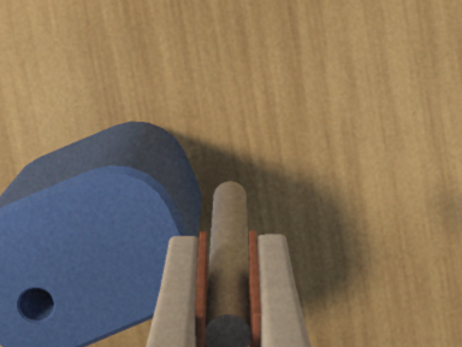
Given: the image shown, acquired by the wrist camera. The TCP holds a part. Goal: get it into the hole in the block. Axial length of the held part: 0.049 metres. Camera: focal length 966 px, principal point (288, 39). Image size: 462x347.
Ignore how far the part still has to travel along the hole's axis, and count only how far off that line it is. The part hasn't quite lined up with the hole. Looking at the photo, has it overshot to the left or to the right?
It has overshot to the right.

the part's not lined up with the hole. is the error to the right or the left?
to the right

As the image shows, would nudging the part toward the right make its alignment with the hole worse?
Yes

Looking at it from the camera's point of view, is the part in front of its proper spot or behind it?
front

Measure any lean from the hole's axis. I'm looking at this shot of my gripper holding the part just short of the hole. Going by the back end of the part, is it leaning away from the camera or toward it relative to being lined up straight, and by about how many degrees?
Away from the camera, 2°

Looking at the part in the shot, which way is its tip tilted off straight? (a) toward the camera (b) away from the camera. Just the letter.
a
